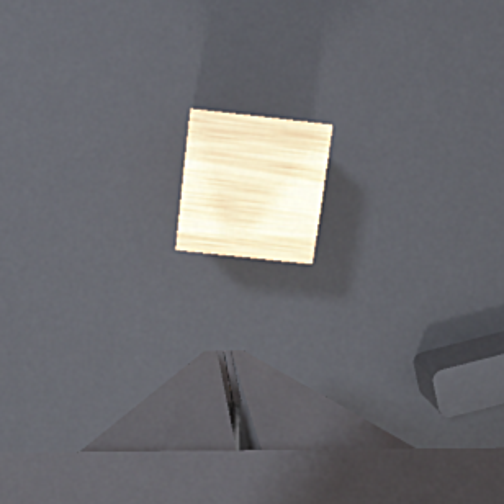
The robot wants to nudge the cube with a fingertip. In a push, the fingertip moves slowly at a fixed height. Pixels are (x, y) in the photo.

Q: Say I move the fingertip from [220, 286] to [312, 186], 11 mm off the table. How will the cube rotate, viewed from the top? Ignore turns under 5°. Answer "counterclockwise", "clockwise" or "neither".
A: counterclockwise
